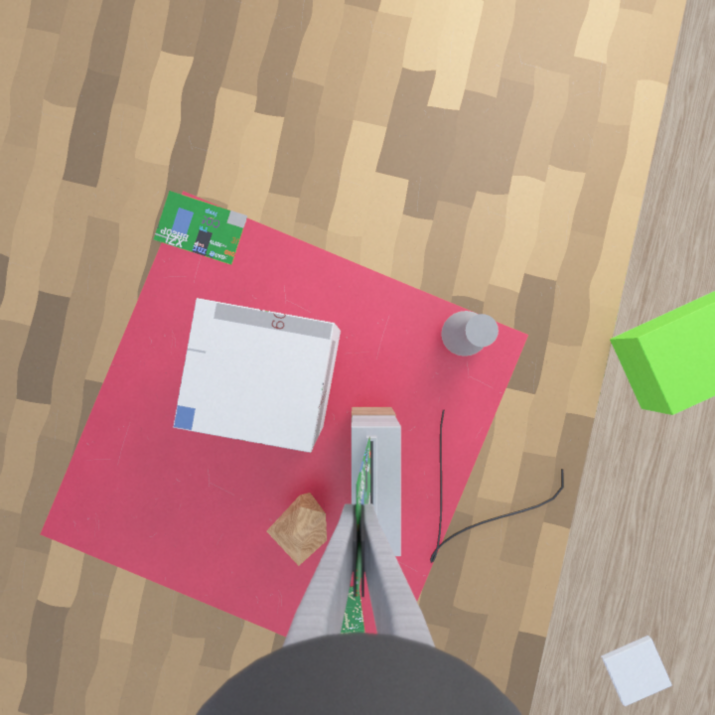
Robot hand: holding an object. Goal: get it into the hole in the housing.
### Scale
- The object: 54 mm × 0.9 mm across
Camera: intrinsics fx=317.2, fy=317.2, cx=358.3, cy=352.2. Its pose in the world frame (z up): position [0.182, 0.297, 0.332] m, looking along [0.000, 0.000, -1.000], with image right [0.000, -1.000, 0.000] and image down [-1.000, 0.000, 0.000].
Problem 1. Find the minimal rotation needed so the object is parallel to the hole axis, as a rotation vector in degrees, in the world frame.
[6, 0, 0]
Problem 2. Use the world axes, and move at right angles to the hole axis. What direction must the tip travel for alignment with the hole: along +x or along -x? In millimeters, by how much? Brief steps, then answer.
Move right ≈ 1.1 mm, along [0.10, -1.00, 0.00]
Move farther from the camera ≈ 5.1 mm, along [-1.00, -0.10, 0.00]
x: 1.1 × 0.1 + 5.1 × -1.0 = -5.0 mm
Final answer: 5.0 mm -x
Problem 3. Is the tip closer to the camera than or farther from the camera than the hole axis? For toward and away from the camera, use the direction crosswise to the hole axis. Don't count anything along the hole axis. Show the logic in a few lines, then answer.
Tip at (369, 472), hole at (371, 477)
Gap along the axis ≈ 3.3 mm
Pushed straight in, it lands at (369, 471)
Its miss has a component of 6.7 px closer to the camera
Scale that way ≈ 1.32 px/mm
Offset = 6.7 / 1.32 = 5.1 mm
Final answer: closer
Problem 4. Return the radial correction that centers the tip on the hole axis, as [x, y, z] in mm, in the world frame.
[-5.0, -1.6, 0.0]
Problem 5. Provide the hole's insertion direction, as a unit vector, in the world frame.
[0.00, 0.00, -1.00]
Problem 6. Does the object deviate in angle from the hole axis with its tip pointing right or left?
right
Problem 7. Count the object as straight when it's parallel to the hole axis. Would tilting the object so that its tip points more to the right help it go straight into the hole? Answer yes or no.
no
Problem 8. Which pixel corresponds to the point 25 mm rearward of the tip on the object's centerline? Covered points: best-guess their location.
(367, 486)
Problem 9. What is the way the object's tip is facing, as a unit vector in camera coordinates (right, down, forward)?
[0.11, 0.00, 0.99]
